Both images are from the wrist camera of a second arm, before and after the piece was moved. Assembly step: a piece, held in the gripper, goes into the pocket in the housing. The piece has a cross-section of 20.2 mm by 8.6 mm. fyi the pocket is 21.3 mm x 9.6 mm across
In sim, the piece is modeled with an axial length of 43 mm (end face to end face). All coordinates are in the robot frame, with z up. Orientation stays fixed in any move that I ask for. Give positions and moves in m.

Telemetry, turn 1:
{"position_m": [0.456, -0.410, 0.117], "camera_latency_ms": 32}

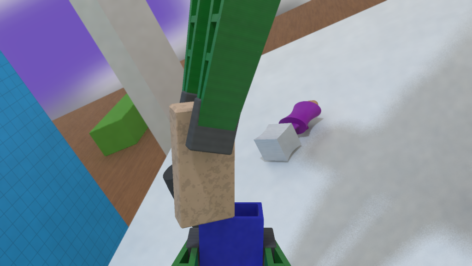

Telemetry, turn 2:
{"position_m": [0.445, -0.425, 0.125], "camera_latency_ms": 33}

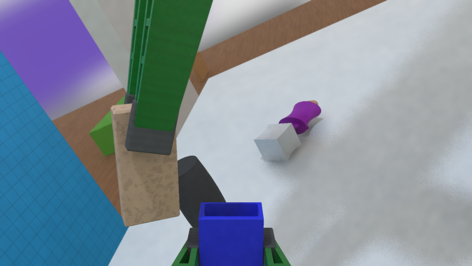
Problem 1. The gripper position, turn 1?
[0.456, -0.410, 0.117]

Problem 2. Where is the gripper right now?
[0.445, -0.425, 0.125]

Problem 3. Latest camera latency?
33 ms
